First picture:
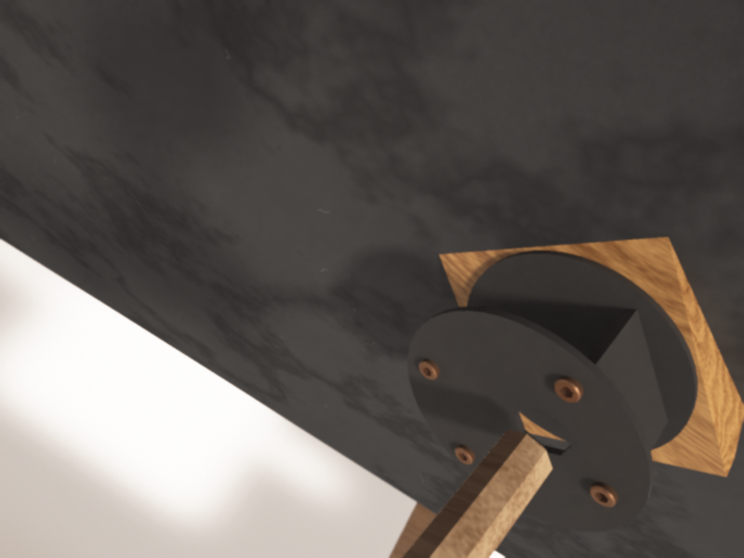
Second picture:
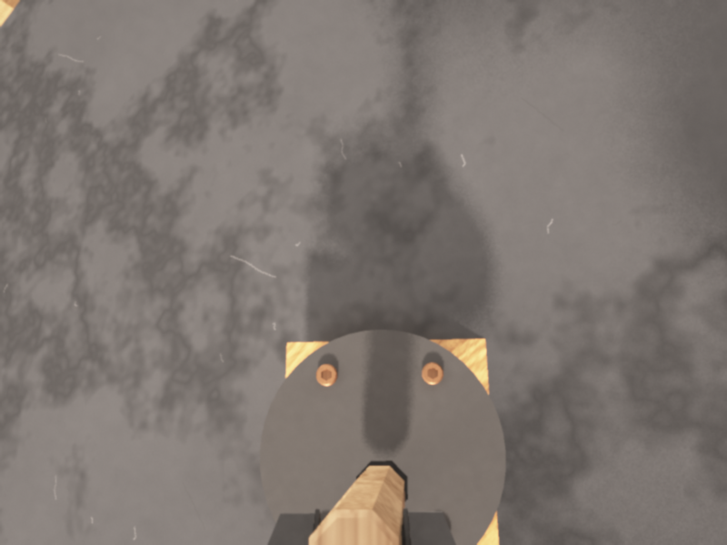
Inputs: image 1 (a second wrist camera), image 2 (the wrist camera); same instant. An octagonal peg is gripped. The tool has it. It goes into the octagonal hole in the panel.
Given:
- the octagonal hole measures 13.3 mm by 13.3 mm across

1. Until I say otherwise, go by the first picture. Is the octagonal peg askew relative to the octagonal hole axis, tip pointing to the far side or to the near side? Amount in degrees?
far side, 0.2°
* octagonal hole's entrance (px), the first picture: (542, 430)
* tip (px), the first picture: (527, 450)
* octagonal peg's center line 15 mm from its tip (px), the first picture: (491, 497)
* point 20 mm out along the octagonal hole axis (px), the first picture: (496, 491)
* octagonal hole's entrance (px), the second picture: (381, 487)
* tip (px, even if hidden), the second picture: (380, 491)
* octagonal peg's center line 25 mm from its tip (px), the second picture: (373, 509)
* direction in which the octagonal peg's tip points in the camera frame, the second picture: [0.07, 0.26, 0.96]
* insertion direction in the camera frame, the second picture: [0.08, 0.26, 0.96]
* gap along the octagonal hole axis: 7 mm
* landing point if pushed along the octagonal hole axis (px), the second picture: (381, 487)
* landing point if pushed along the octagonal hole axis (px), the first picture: (542, 431)
